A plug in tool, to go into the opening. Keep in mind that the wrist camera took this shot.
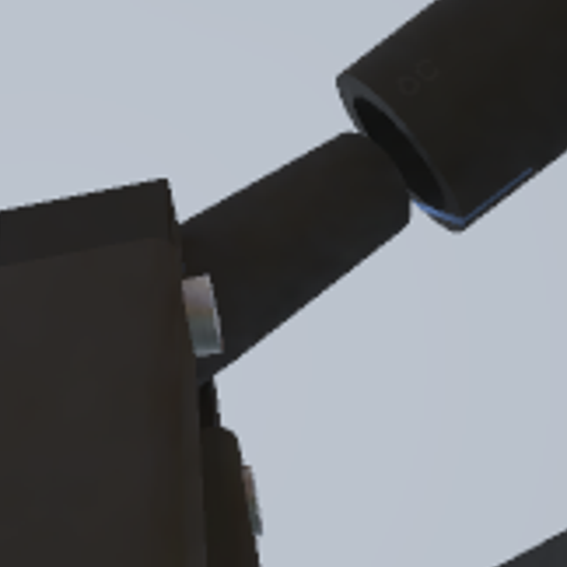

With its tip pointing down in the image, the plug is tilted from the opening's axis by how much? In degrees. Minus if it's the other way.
+3.5
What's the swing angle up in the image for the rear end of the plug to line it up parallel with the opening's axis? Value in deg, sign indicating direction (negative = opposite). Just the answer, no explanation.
-3.5
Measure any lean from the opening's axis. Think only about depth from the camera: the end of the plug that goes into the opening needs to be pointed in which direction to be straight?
Toward the camera
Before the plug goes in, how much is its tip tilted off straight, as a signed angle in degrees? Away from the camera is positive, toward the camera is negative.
+20.8°
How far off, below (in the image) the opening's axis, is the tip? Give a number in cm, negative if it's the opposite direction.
+0.04
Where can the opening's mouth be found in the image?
(399, 153)
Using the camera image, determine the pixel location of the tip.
(369, 183)
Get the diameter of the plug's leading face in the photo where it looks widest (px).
115 px
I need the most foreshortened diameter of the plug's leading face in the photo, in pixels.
62 px
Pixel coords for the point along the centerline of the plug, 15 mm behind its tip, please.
(239, 269)
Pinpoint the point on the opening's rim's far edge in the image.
(387, 163)
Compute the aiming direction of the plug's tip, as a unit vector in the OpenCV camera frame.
[0.78, -0.51, 0.35]
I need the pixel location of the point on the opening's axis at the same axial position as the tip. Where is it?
(367, 178)
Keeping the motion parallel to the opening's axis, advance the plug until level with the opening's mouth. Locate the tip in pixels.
(401, 158)
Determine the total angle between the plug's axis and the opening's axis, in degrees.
21.1 degrees
